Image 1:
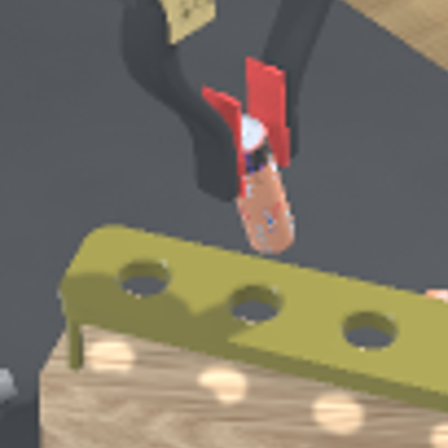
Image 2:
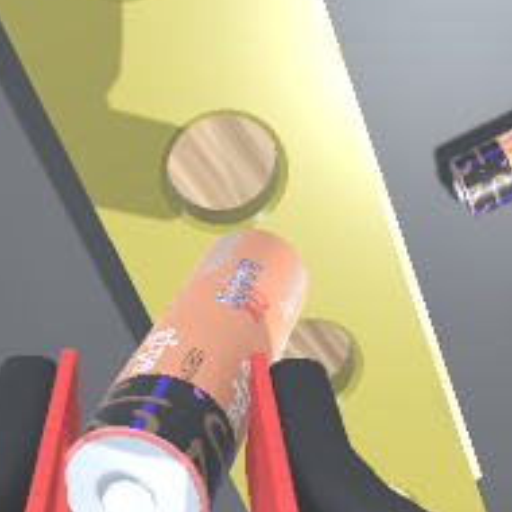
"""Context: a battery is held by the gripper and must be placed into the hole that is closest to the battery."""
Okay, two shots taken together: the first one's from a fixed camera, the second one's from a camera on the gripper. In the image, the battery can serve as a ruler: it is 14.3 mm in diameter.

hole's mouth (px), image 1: (254,301)
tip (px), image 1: (272,235)
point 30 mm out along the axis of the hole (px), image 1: (257,228)
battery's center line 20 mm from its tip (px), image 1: (260,196)
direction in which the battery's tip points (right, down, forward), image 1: [0.23, 0.65, 0.72]
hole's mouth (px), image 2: (224,174)
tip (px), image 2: (254,279)
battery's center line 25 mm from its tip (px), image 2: (203,368)
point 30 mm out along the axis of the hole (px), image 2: (239,254)
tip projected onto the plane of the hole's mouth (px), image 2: (237,201)
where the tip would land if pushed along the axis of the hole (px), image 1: (269,304)
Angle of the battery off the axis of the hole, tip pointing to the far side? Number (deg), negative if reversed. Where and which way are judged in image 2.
5
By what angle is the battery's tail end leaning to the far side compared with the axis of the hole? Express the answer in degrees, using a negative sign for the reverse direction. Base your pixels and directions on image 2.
-5
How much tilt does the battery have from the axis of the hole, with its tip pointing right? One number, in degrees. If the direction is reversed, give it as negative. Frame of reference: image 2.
17
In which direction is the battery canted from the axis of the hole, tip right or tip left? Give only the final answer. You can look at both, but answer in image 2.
right
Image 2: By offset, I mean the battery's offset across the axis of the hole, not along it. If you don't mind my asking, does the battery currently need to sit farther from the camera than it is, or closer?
closer
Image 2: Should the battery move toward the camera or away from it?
toward
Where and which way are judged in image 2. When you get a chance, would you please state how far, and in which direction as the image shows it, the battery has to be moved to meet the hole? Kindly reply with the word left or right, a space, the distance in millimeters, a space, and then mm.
left 1.1 mm
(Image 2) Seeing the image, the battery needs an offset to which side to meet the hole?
The left
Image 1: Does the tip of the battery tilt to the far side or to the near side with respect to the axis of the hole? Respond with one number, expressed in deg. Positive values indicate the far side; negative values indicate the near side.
13
